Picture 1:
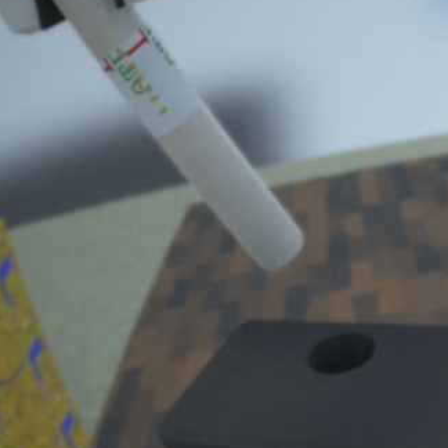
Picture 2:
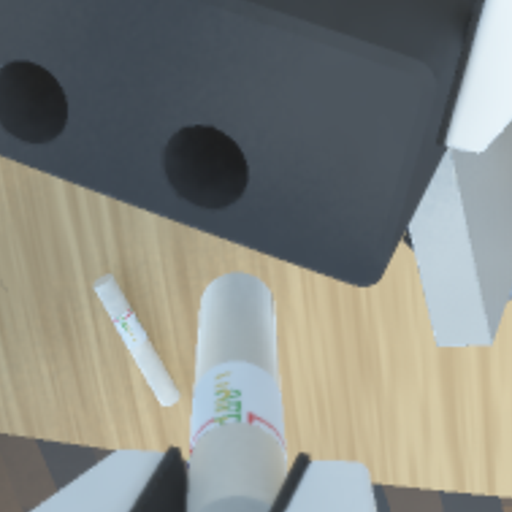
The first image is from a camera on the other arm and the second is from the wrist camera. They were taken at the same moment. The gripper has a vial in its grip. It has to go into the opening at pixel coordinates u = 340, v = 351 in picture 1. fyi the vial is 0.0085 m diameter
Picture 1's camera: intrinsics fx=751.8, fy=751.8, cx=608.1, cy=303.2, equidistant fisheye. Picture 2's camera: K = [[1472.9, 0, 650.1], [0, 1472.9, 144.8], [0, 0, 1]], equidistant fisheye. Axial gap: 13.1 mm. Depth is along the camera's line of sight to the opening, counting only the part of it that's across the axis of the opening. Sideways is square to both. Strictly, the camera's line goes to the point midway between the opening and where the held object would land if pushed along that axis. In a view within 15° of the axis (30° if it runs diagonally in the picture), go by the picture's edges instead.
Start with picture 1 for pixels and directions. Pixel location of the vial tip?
(283, 252)
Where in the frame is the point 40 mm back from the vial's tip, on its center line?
(129, 52)
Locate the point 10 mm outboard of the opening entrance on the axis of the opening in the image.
(325, 295)
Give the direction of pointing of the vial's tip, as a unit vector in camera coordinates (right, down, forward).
[0.34, 0.65, 0.69]
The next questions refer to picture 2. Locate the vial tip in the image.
(237, 305)
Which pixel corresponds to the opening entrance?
(204, 168)
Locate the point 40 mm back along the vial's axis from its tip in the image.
(237, 456)
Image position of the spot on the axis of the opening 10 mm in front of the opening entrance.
(173, 206)
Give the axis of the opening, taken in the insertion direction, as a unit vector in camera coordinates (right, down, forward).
[0.09, -0.41, 0.91]
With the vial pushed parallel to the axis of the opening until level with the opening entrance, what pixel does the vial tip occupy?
(273, 250)
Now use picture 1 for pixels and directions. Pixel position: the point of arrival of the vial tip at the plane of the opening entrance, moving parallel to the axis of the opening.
(303, 322)
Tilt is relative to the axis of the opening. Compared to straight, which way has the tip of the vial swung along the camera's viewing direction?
Away from the camera
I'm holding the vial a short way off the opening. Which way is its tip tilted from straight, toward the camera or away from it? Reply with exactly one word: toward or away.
away
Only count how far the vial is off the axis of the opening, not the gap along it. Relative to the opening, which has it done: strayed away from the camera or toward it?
away
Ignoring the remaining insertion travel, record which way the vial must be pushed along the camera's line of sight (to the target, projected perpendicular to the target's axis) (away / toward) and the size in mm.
Toward, 12 mm
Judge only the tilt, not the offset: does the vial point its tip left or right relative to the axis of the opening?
right
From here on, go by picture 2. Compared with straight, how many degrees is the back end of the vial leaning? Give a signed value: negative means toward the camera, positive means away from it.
-21°
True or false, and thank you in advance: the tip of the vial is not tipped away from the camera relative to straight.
False
